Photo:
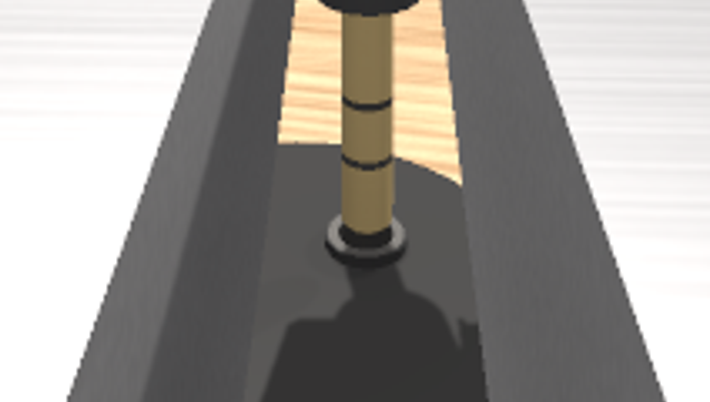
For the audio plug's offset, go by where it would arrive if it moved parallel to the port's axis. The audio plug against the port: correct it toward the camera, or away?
away
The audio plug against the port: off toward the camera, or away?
toward the camera
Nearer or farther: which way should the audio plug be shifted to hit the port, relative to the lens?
Farther
